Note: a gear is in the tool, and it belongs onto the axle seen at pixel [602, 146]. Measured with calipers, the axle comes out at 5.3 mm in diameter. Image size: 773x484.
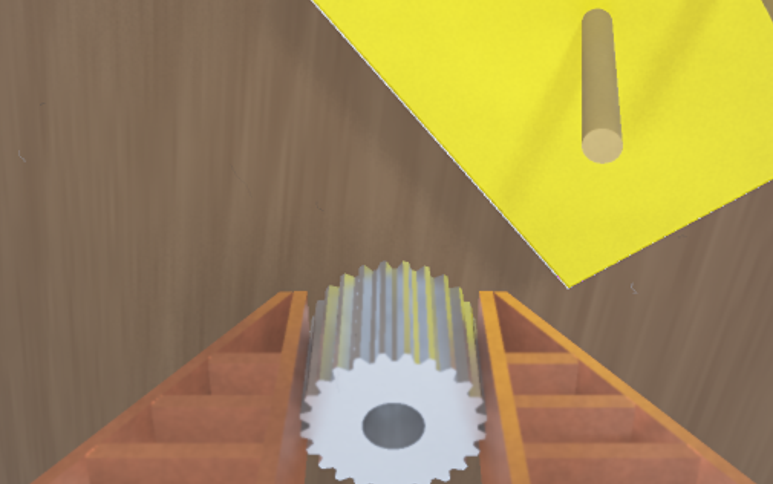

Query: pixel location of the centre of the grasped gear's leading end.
(393, 328)

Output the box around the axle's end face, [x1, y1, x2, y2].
[581, 128, 622, 163]

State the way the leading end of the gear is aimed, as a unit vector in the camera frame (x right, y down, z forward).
[0.00, -0.42, 0.91]

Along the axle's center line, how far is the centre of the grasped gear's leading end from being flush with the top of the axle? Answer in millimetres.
18 mm

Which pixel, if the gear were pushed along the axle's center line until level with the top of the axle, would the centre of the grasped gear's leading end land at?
(416, 244)

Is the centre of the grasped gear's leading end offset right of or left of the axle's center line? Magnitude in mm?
Left, 23 mm

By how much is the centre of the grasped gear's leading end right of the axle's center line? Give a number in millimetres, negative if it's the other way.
-23

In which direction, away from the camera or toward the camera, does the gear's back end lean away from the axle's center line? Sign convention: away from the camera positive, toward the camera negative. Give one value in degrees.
-1

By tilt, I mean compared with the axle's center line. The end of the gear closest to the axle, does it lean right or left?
It leans left.

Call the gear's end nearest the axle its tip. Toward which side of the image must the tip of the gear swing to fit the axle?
Right

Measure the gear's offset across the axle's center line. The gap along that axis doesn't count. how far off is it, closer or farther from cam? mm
farther, 21 mm

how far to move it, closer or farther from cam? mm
closer, 21 mm
